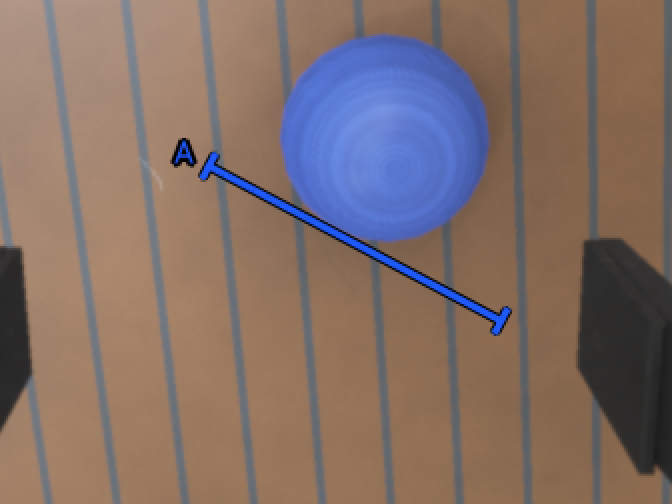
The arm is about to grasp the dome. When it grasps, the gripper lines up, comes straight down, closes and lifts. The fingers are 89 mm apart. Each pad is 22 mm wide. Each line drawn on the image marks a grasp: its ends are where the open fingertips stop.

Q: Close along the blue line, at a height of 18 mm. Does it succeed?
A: No.
